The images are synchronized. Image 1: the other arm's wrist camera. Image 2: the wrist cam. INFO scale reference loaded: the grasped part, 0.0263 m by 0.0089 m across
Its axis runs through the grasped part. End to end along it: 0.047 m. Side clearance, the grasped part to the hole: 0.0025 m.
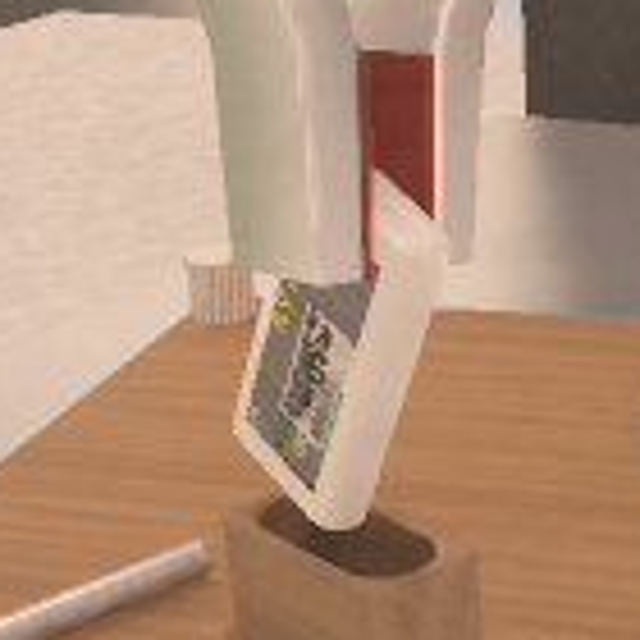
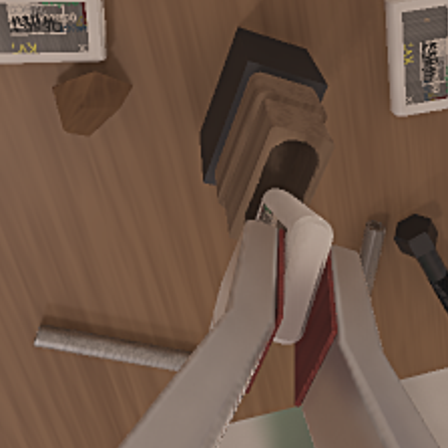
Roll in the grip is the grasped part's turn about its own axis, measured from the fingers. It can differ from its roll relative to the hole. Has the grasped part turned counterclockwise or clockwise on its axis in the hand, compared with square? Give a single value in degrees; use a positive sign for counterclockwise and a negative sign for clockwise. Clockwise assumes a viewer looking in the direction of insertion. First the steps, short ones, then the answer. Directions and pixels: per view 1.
Across its leading end, its midline runs from (277, 481) to (314, 471)
Square in the fingers, that would run from (277, 481) to (314, 471)
So it's rolled about 0°
So: 0
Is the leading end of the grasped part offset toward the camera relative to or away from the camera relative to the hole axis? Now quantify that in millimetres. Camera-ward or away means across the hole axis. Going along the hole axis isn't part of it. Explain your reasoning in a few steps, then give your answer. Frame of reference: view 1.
View 1: leading end at (296, 476), hole at (345, 531)
View 2: leading end at (266, 235), hole at (281, 191)
Let g be the gap along the axis, d the offset away from view 1's camera, and s the offset to the right in view 1
s ≈ -6.2 mm
In view 1 it looks 8.7 mm out along the axis: 0.89 g + 0.45 d + 0.01 s = 8.7
In view 2 it looks -7.2 mm across the axis (right is positive): -0.94 d - 0.35 s = -7.2
Solving: g = 4.8 mm, d = 10.0 mm
So: Away, 10.0 mm
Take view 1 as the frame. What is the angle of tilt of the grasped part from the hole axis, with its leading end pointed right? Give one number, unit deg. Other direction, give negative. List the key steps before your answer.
Leading end at (296, 476)
30 mm back along its center line: (345, 304)
If it were straight, that would be at (272, 276)
The difference has a component of 69.2 px right
At about 7.43 px/mm, that's 69.2 / 7.43 = 9.3 mm
Its tail end leans asin(9.3 / 30) = 18° that way, so its leading end points left
So: -18
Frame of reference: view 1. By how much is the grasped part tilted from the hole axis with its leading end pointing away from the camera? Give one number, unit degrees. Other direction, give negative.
+15
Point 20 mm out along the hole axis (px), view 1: (332, 400)
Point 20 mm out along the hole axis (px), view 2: (293, 232)
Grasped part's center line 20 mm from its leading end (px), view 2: (278, 251)
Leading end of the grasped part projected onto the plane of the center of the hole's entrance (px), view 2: (264, 225)
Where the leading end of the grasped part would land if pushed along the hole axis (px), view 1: (299, 506)
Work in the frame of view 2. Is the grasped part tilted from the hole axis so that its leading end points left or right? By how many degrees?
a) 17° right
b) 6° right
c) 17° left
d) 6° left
d
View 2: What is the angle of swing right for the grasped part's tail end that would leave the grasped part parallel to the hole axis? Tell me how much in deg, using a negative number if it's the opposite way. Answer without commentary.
-6
